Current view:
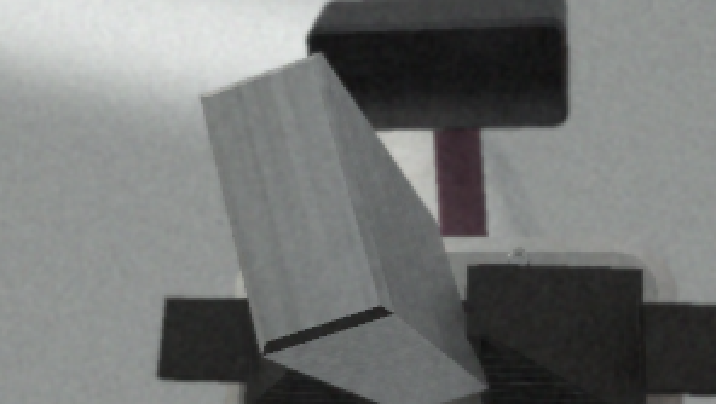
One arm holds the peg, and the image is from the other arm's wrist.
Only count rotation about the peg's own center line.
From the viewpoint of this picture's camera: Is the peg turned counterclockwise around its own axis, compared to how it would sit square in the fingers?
yes

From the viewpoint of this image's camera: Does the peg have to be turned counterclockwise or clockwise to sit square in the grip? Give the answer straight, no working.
clockwise
